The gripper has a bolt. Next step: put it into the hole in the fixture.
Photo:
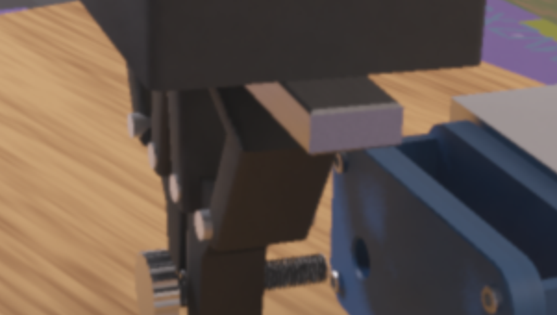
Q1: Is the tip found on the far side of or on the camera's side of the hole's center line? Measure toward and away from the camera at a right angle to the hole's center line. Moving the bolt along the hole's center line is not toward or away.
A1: camera's side
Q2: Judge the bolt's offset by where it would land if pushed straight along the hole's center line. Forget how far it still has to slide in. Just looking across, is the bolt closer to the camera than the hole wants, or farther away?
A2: closer
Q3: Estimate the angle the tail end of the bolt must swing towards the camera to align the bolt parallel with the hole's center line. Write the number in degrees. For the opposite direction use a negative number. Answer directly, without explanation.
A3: +2
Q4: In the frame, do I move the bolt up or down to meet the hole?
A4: up
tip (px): [323, 267]
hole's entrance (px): [360, 257]
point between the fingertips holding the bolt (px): [214, 309]
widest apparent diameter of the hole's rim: 40 px
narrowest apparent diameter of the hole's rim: 15 px
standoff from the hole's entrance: 9 mm
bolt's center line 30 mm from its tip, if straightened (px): [164, 294]
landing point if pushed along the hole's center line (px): [367, 260]
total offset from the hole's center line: 3 mm
